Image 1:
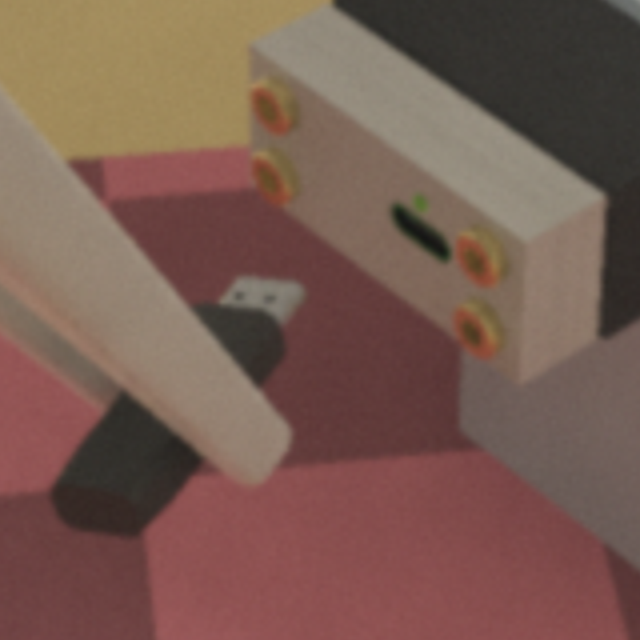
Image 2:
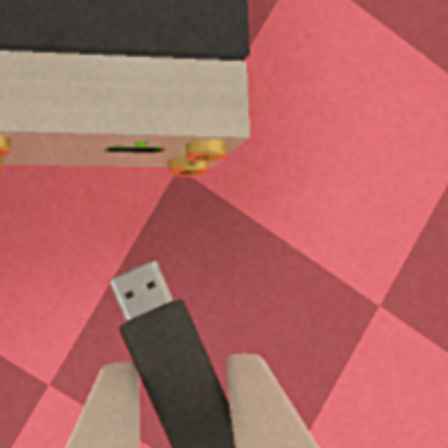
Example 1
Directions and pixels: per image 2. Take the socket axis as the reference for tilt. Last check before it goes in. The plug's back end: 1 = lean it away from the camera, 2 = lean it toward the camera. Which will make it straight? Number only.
2
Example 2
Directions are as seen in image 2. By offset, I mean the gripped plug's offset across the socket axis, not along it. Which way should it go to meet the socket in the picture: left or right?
Right
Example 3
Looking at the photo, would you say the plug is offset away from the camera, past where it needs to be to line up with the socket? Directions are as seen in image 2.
No
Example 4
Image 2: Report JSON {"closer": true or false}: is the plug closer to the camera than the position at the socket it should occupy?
{"closer": true}
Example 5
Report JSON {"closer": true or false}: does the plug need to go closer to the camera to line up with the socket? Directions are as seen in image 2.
{"closer": false}
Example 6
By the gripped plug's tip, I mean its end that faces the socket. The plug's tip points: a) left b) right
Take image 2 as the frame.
a
